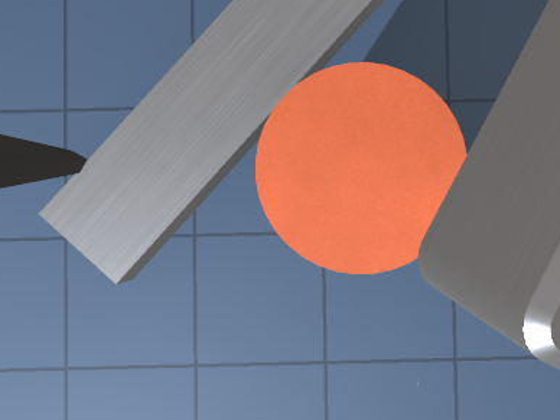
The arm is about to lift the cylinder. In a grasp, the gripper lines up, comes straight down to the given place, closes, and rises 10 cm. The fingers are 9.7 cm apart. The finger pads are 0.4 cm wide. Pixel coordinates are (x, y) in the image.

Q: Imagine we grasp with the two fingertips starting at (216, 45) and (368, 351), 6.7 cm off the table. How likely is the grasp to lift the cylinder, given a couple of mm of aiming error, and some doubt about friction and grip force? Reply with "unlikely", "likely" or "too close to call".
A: unlikely
